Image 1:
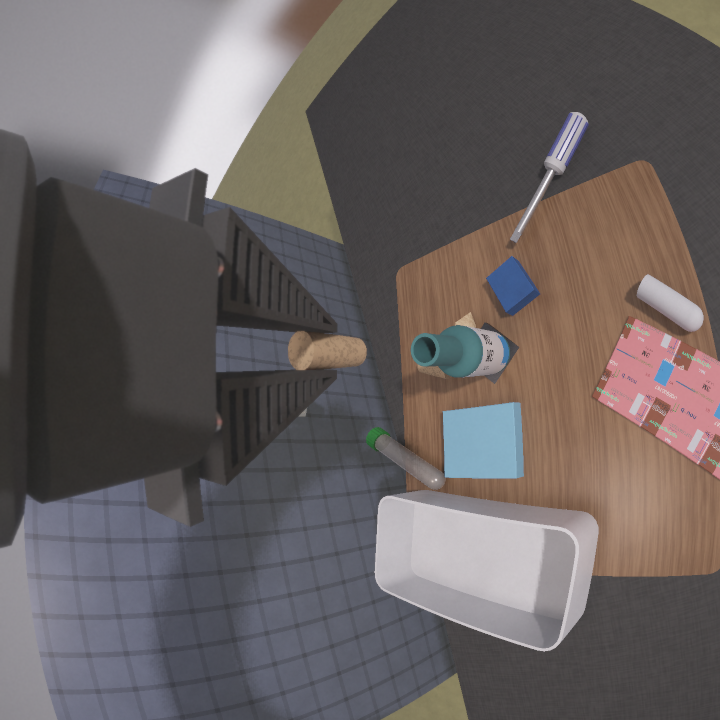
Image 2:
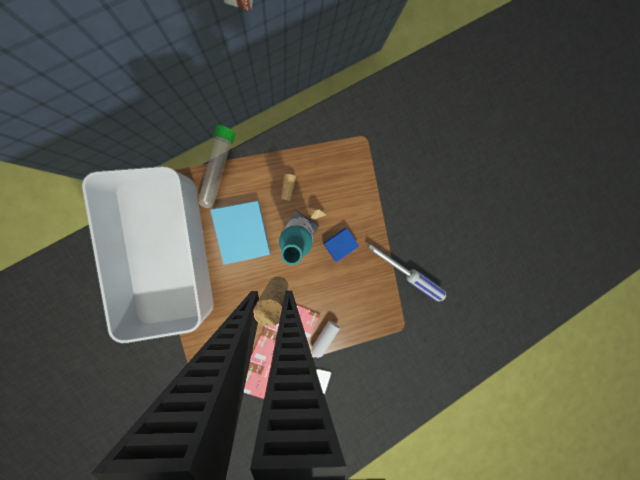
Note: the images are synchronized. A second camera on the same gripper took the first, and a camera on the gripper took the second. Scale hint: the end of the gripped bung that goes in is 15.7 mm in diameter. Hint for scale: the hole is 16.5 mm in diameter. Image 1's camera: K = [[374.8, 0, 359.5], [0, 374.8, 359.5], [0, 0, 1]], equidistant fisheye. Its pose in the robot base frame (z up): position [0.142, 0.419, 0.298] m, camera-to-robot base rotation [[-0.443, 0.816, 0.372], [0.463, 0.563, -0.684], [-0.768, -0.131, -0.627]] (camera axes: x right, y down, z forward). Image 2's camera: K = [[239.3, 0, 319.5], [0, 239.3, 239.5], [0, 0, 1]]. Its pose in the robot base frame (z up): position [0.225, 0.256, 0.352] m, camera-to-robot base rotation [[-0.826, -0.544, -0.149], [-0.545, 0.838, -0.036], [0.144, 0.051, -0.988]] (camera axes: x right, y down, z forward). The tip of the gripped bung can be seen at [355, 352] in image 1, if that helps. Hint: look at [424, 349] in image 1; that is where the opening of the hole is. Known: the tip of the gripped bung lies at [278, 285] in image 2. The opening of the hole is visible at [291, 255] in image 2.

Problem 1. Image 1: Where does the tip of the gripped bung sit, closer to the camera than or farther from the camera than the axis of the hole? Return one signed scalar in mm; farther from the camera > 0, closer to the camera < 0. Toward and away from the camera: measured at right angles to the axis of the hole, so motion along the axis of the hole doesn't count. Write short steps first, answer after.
Image 1: tip at [355, 352], hole at [424, 349]
Image 2: tip at [278, 285], hole at [291, 255]
Let g be the gap along the axis, d the offset away from image 1's camera, and s the offset downward in image 1
s ≈ 2.6 mm
In image 1 it looks 33.1 mm out along the axis: 0.5 g + 0.86 d - 0.01 s = 33.1
In image 2 it looks 22.8 mm out along the axis: 0.31 g - 0.91 d + 0.28 s = 22.8
Solving: g = 68.1 mm, d = -1.1 mm
Answer: -1.1
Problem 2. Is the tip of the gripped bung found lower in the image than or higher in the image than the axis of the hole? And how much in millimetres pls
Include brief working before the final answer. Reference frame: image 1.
Tip at [355, 352], hole at [424, 349]
Gap along the axis ≈ 67.5 mm
Pushed straight in, it lands at [425, 353]
Its miss has a component of 4.1 px down in the image
Scale that way ≈ 1.59 px/mm
Offset = 4.1 / 1.59 = 2.6 mm
Answer: Lower, 2.6 mm
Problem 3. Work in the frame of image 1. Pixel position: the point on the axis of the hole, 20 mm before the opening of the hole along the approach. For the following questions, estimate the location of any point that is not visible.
[407, 349]
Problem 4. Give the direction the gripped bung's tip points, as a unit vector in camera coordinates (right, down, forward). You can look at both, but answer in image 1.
[0.64, 0.00, 0.77]
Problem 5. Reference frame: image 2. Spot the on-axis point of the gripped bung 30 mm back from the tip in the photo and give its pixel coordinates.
[270, 308]
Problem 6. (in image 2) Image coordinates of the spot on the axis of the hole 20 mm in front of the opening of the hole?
[289, 261]
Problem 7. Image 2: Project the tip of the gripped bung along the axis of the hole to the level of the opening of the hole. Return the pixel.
[289, 255]
